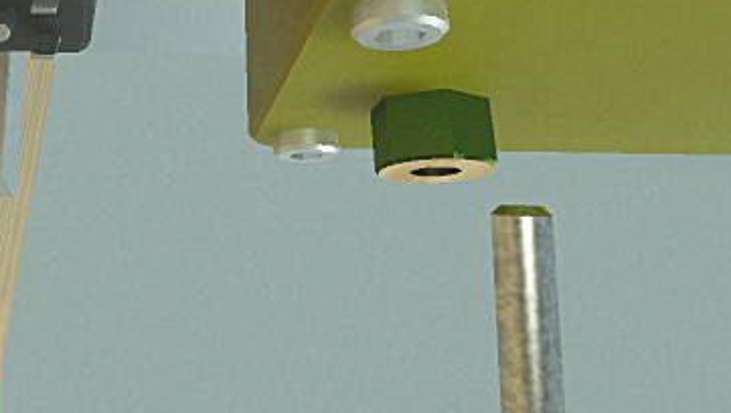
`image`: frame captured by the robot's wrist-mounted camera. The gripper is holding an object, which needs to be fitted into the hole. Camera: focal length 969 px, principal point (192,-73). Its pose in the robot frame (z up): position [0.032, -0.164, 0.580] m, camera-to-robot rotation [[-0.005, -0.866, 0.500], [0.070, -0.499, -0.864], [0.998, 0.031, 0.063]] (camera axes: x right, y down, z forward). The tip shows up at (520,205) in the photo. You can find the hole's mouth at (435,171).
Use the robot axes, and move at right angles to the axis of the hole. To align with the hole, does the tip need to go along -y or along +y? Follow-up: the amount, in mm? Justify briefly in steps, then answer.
Move right ≈ -5.9 mm, along [-0.02, 0.34, 0.94]
Move to the far side ≈ 14.7 mm, along [0.07, -0.94, 0.34]
y: -5.9 × 0.34 + 14.7 × -0.94 = -15.8 mm
Final answer: -y, 15.8 mm
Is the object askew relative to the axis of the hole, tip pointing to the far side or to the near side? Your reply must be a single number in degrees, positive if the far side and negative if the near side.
-12
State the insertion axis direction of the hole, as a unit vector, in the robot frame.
[1.00, 0.07, 0.00]
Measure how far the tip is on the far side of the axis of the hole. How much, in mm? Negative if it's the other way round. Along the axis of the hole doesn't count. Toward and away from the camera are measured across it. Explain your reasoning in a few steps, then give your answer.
Tip at (520,205), hole at (435,171)
Gap along the axis ≈ 5.6 mm
Pushed straight in, it lands at (509,124)
Its miss has a component of 42.2 px to the near side
Scale that way ≈ 2.87 px/mm
Offset = 42.2 / 2.87 = 14.7 mm
Final answer: -14.7
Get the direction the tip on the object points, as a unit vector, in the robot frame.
[0.96, 0.29, 0.00]
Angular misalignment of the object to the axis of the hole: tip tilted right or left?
right
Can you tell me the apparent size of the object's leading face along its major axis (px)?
43 px
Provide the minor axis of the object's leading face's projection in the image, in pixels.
2 px
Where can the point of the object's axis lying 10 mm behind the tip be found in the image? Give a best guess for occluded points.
(530,364)
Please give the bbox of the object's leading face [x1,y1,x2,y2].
[499, 204, 542, 206]
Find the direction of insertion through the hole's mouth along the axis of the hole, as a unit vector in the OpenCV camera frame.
[0.00, -0.90, 0.44]
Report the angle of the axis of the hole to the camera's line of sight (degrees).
79°
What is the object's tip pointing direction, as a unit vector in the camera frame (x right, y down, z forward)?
[0.02, -0.97, 0.23]
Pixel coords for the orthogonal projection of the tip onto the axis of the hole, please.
(442,239)
